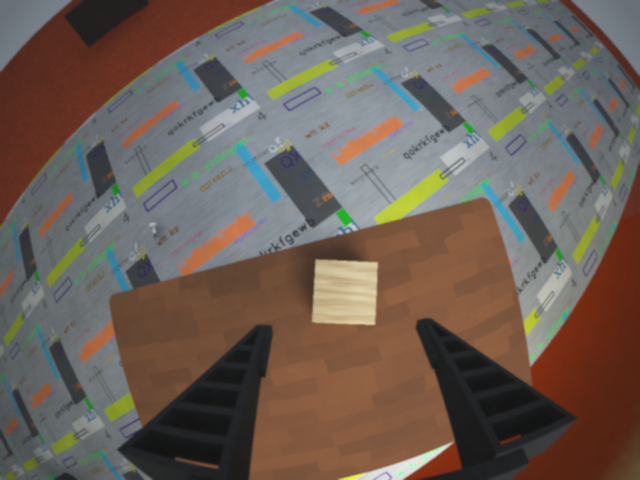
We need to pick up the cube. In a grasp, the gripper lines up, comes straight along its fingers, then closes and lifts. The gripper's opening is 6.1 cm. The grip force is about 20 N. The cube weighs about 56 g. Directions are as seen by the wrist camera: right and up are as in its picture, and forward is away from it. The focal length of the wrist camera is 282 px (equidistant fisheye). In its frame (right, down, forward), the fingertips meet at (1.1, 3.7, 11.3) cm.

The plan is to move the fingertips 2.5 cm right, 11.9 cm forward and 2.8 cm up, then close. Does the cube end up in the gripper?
No

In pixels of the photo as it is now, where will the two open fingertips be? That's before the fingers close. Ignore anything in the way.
(326, 251) and (398, 249)
